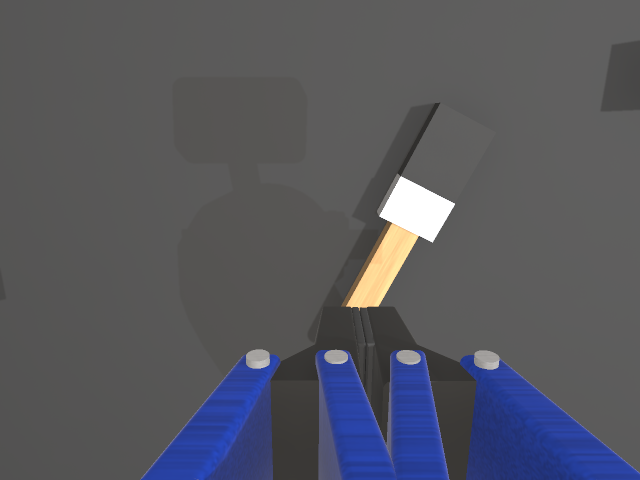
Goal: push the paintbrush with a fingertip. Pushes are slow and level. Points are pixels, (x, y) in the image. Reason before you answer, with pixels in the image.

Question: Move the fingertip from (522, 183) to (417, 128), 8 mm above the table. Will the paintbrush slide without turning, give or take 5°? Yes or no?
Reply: Center of mass: (406, 223)
Looking along the push, its line passes 51 mm right of the center of mass.
Pushing on the right turns it counterclockwise.
Answer: No
